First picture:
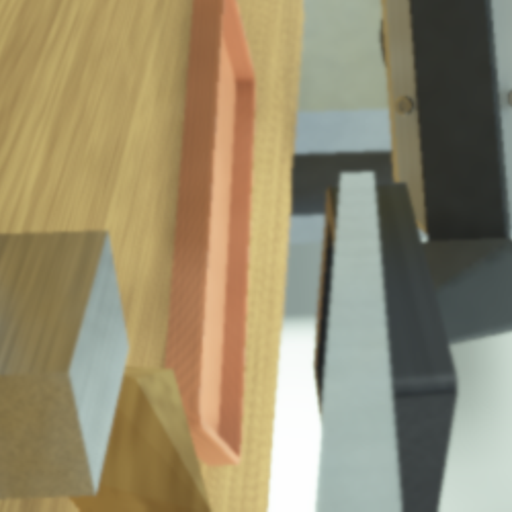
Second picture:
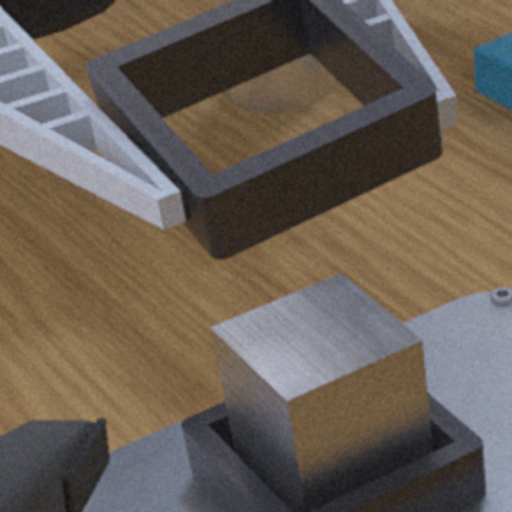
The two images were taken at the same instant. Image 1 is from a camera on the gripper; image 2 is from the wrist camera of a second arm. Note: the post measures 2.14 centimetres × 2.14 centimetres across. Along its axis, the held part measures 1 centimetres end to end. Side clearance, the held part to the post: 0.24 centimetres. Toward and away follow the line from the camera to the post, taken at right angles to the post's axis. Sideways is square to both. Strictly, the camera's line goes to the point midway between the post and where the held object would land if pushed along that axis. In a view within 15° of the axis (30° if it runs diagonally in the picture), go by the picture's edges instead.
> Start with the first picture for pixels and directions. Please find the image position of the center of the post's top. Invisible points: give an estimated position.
x=102, y=358

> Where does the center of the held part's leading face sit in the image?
x=333, y=376

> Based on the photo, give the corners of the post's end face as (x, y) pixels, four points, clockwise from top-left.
x=108, y=230, x=128, y=347, x=95, y=495, x=69, y=372

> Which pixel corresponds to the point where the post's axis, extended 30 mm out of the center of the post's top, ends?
x=346, y=349

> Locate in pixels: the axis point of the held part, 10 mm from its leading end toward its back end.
x=414, y=370

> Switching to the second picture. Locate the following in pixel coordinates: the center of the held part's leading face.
x=271, y=141

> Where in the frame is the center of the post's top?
x=315, y=333

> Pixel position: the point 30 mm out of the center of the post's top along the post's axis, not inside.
x=286, y=140

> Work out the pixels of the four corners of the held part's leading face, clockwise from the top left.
x=101, y=127, x=319, y=33, x=448, y=155, x=217, y=265

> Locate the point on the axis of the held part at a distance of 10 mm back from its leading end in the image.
x=258, y=77

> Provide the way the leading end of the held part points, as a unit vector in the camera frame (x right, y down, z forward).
[0.06, 0.63, 0.77]

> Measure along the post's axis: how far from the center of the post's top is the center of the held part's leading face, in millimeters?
28 mm

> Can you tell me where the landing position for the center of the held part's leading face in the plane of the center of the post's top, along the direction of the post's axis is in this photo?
x=299, y=322

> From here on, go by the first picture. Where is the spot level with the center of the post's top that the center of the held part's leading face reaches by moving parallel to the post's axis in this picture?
x=96, y=385

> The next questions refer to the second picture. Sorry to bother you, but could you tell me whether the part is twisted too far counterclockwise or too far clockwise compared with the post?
Clockwise

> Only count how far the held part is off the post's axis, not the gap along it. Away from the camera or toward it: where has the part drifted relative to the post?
Away from it

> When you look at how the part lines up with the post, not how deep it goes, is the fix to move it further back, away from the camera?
No

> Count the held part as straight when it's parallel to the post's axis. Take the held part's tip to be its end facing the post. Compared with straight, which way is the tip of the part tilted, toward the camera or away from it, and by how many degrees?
Away from the camera, 10°

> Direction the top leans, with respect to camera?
Toward the camera.

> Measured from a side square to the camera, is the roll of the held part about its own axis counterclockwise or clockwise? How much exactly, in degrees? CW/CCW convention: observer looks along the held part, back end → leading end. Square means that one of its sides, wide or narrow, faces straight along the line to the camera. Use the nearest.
Counterclockwise, 21 degrees

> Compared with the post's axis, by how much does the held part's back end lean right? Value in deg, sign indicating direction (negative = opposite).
-3

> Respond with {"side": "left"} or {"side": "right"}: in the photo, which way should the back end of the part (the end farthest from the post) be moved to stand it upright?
{"side": "right"}

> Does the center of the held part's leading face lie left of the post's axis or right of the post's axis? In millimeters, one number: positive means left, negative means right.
2

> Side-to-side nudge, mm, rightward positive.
2 mm

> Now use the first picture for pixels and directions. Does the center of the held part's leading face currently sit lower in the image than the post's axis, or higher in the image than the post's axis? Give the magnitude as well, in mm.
Lower, 3 mm

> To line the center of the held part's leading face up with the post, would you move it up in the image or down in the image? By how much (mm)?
Up, 3 mm
